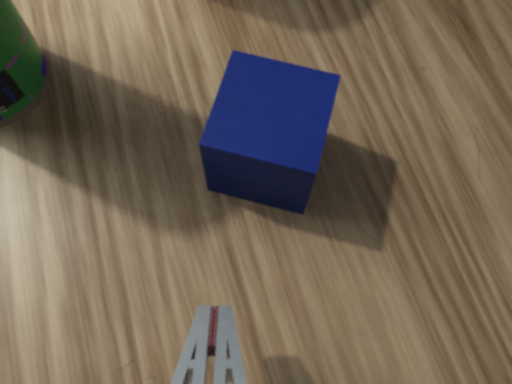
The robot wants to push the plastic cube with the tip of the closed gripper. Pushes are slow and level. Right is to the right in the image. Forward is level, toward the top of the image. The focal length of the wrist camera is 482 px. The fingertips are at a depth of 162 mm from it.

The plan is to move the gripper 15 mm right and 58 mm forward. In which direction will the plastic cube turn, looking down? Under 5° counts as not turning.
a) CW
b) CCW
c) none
c
